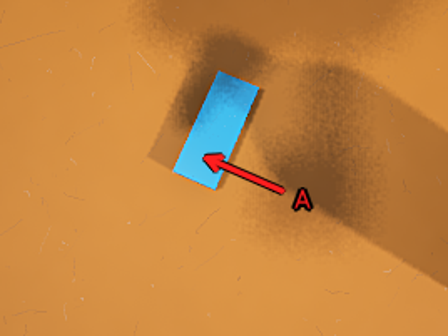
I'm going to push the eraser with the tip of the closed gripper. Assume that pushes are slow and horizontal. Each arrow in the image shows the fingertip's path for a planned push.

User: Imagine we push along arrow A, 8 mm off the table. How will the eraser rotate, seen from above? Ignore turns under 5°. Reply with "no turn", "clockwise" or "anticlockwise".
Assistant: clockwise
